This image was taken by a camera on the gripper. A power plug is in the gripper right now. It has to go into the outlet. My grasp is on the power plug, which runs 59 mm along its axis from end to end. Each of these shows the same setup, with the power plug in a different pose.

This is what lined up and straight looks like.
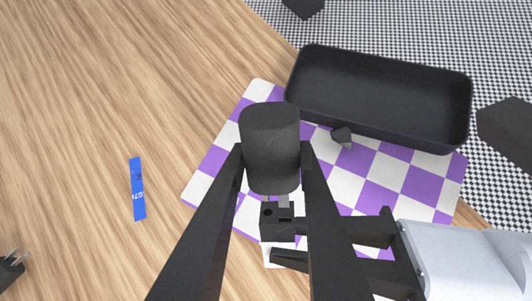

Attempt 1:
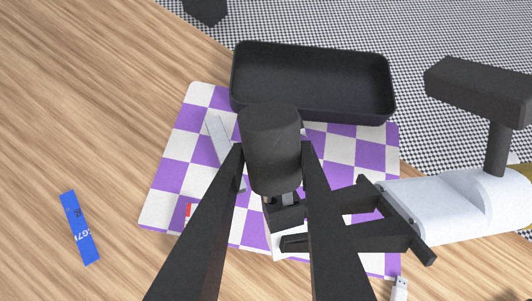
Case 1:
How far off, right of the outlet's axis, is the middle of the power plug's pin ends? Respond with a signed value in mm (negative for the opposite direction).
-2.6
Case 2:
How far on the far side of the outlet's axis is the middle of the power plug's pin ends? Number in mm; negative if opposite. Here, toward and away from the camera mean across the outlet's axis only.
-0.7
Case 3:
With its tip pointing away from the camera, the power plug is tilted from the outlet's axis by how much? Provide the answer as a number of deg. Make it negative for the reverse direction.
0.4
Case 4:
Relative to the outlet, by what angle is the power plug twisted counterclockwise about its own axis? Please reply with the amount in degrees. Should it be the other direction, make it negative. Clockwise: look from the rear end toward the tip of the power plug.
-4.9
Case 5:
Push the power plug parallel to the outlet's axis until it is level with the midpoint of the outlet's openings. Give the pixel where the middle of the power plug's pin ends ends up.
(277, 199)
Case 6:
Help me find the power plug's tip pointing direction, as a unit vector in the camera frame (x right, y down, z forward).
[0.10, 0.80, 0.59]
